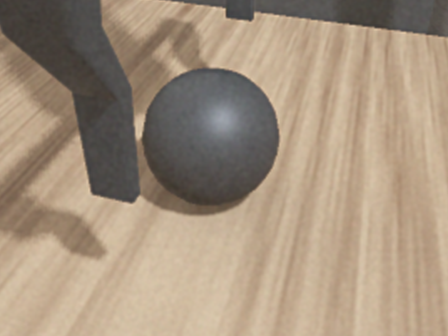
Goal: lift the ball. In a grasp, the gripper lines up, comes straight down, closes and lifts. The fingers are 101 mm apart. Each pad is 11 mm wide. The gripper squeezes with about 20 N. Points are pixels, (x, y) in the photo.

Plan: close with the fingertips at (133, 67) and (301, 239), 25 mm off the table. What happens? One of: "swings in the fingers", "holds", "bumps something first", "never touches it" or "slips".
holds
